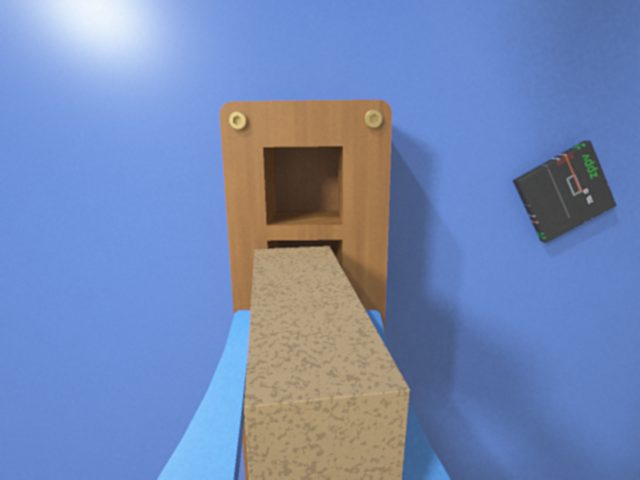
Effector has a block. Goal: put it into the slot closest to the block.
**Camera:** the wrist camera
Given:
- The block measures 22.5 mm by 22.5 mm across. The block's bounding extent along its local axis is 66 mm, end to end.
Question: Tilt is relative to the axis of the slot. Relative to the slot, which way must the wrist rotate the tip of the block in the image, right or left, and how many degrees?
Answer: Right, 9 degrees

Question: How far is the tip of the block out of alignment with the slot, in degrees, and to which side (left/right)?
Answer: 9 degrees, left

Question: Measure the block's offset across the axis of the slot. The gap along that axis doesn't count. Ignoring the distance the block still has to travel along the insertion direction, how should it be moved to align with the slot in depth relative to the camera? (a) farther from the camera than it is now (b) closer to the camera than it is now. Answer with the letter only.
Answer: b

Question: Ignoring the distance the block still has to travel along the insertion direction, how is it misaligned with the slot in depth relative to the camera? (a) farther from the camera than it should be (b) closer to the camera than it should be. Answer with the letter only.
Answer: a

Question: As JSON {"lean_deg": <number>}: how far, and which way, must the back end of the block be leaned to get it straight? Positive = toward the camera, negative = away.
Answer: {"lean_deg": 2}

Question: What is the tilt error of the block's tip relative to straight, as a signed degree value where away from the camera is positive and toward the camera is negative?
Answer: -2°

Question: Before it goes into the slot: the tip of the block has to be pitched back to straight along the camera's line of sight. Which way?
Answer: Away from the lens

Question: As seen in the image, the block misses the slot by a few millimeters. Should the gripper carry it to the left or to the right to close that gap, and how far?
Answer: To the right, 4 mm
